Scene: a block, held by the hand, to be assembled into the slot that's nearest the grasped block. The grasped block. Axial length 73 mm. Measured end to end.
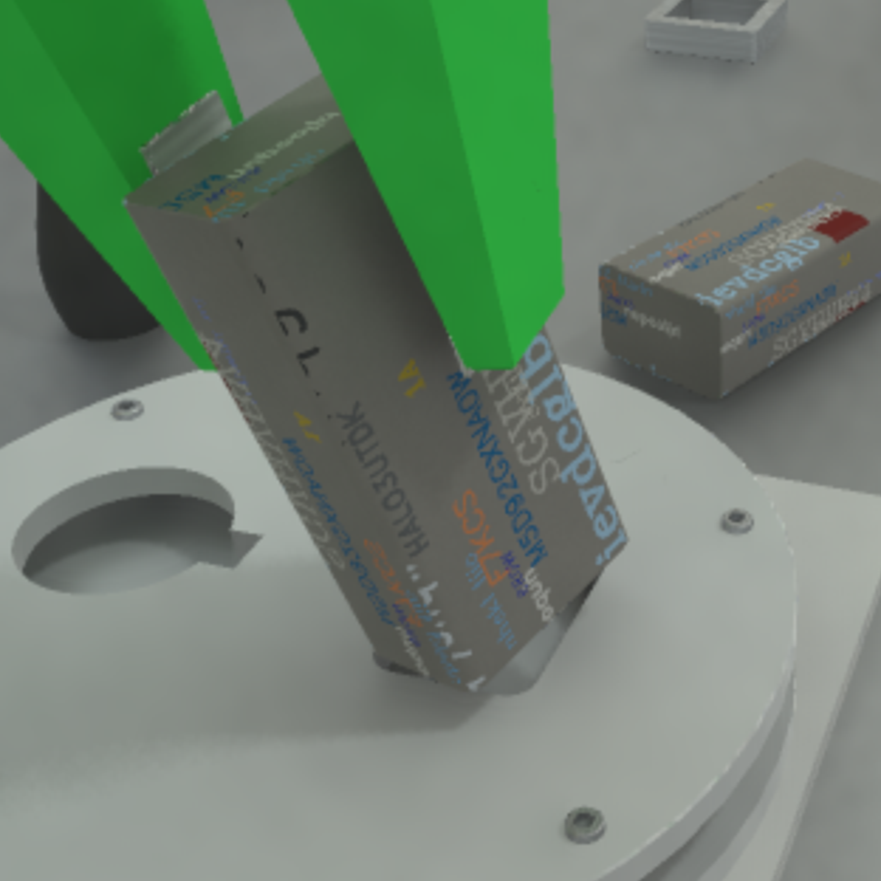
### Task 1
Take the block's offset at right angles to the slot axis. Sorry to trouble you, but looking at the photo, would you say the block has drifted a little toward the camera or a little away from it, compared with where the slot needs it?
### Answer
toward
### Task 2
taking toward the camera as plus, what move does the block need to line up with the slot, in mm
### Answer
-8 mm
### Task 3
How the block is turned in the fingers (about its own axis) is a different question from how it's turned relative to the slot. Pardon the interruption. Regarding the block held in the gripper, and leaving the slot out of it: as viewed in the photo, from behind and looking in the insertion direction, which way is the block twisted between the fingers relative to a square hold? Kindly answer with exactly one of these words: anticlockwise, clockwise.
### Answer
clockwise
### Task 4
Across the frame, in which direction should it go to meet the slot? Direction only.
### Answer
left
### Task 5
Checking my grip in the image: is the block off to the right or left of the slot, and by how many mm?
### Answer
Right, 1 mm
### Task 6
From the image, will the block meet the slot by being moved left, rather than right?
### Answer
Yes
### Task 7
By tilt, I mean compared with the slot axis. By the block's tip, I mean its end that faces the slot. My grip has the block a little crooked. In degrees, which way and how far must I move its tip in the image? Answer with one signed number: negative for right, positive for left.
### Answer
15°
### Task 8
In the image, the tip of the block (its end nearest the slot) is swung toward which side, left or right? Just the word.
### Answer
right
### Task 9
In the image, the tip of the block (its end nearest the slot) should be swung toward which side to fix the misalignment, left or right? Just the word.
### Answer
left
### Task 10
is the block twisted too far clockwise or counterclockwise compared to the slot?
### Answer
clockwise
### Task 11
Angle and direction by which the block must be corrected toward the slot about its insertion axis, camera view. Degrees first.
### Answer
21° counterclockwise
